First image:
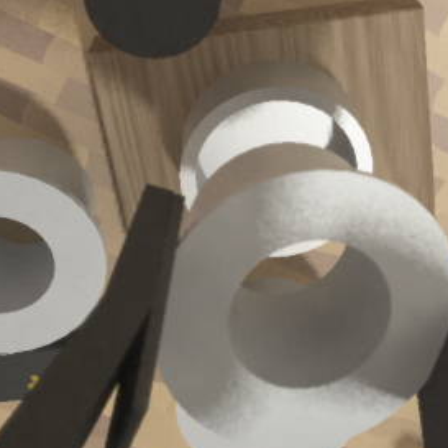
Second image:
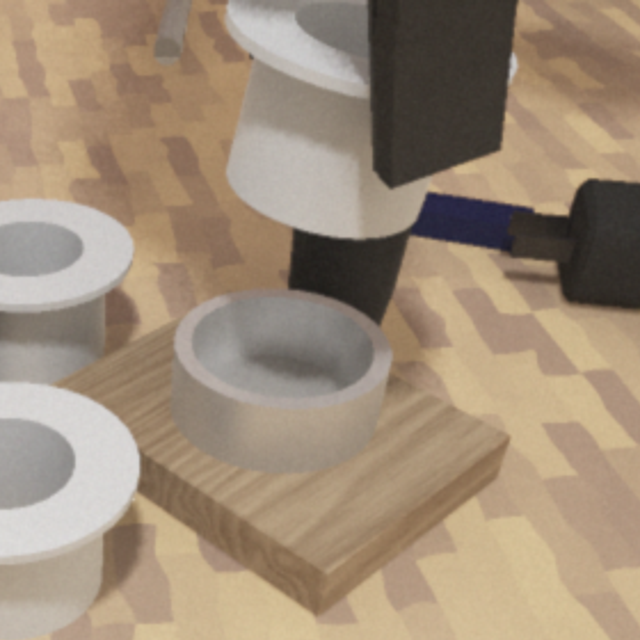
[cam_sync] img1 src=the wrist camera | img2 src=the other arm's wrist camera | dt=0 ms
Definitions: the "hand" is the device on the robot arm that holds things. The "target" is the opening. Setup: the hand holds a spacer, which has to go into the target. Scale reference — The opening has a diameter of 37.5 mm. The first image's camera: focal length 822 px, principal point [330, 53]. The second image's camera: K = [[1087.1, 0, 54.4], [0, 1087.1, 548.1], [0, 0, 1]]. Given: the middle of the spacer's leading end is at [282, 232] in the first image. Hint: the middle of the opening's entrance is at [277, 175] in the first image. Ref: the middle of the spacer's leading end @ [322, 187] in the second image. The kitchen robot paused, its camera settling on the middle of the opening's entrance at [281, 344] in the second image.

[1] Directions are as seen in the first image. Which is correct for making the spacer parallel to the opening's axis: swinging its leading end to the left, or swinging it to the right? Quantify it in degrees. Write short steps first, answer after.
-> Leading end at [282, 232]
20 mm back along its center line: [301, 287]
If it were straight, that would be at [290, 298]
The difference has a component of 12.4 px to the right
At about 5.94 px/mm, that's 12.4 / 5.94 = 2.1 mm
Its rear end leans asin(2.1 / 20) = 6° that way, so its leading end points to the left
Final answer: Right, 6°

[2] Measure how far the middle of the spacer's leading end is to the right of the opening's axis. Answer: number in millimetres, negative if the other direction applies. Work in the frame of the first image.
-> -0.5

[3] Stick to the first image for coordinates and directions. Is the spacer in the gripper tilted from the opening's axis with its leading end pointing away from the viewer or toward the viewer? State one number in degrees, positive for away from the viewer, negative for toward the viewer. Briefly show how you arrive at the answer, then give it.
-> If it were straight, the spacer would be seen about 34° from end-on
It's seen about 29° from end-on
Its rear end leans 34 - 29 = 5° toward the viewer, so its leading end points away from the viewer
Final answer: 5

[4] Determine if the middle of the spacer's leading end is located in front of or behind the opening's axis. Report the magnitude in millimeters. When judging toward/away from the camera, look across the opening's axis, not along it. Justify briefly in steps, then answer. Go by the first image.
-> The first image: leading end at [282, 232], opening at [277, 175]
The second image: leading end at [322, 187], opening at [281, 344]
Let g be the gap along the axis, d the offset away from the first image's camera, and s the offset to the right in the first image
s ≈ -0.5 mm
In the first image it looks 10.8 mm out along the axis: 0.5 g + 0.87 d = 10.8
In the second image it looks 29.7 mm out along the axis: 0.84 g - 0.44 d - 0.32 s = 29.7
Solving: g = 32.0 mm, d = -6.0 mm
Final answer: In front, 6.0 mm
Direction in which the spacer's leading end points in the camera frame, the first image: [-0.22, -0.26, 0.94]
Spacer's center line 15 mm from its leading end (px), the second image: [346, 110]
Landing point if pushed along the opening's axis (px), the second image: [298, 333]
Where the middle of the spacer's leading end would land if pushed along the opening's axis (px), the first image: [272, 152]

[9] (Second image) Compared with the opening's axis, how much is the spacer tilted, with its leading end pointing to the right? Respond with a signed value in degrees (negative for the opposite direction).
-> -8

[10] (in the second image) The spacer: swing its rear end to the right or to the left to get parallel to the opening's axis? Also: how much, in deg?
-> Left, 8°

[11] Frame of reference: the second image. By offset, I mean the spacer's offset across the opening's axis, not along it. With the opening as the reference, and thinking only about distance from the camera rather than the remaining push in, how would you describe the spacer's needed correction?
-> Closer to the camera

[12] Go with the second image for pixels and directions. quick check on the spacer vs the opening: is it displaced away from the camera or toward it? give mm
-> away from the camera, 5.1 mm
